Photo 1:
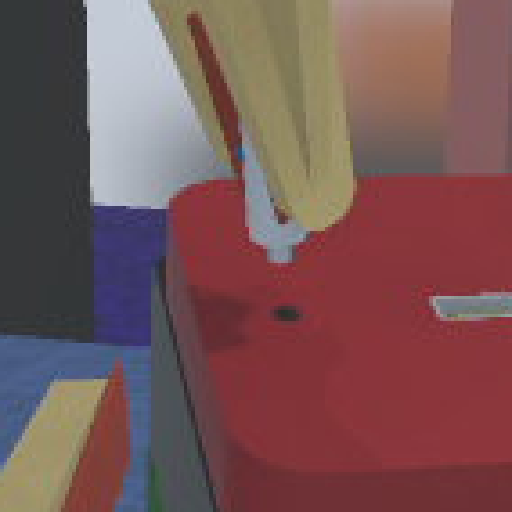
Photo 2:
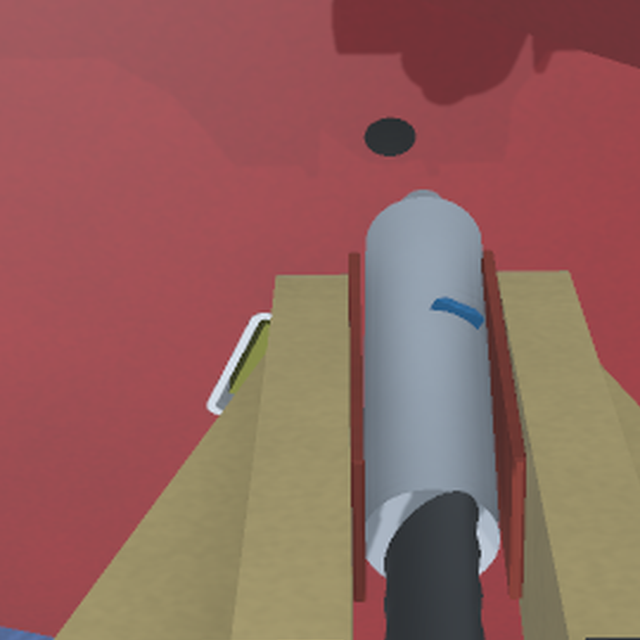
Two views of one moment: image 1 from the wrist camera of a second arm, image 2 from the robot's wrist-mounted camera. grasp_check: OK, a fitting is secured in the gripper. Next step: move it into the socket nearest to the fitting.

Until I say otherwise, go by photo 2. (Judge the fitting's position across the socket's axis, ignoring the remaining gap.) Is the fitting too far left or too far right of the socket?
right

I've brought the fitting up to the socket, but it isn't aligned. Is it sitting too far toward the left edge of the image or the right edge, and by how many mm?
The right edge, 2.2 mm

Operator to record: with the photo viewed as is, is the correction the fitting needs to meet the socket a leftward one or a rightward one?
Leftward

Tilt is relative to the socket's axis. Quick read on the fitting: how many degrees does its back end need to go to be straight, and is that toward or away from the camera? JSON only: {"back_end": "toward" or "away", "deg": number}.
{"back_end": "away", "deg": 9}
